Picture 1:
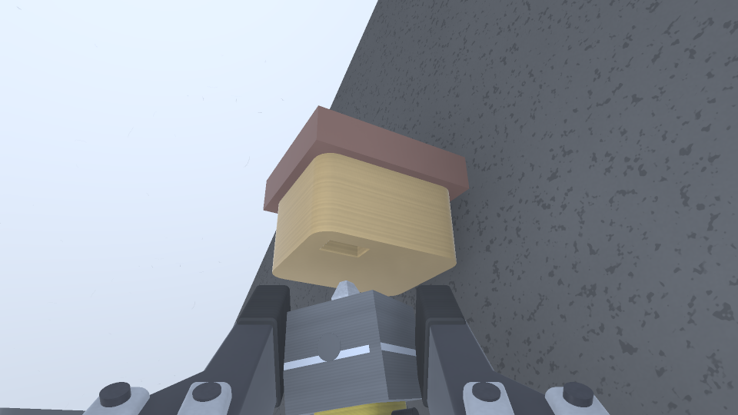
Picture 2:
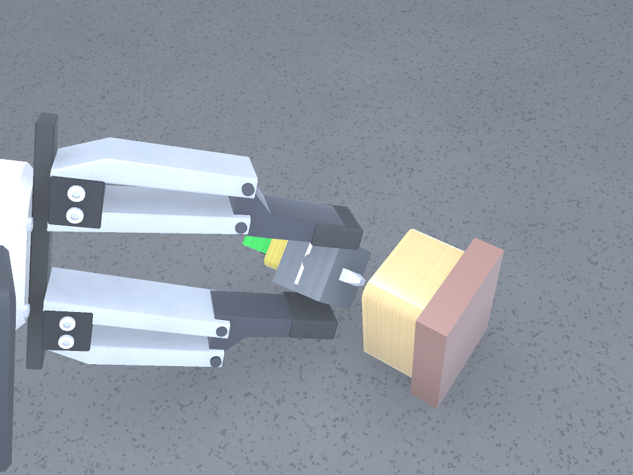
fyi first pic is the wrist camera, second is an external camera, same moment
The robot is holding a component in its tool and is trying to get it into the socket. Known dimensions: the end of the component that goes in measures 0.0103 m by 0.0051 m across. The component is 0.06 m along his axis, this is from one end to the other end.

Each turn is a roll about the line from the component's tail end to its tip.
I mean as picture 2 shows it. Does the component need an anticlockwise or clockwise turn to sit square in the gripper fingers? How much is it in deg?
anticlockwise, 26°
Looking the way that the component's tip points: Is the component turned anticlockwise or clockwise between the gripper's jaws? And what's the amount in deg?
anticlockwise, 26°
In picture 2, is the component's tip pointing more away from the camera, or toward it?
toward
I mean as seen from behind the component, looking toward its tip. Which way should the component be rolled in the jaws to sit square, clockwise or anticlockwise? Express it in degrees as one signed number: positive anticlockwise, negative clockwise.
-26
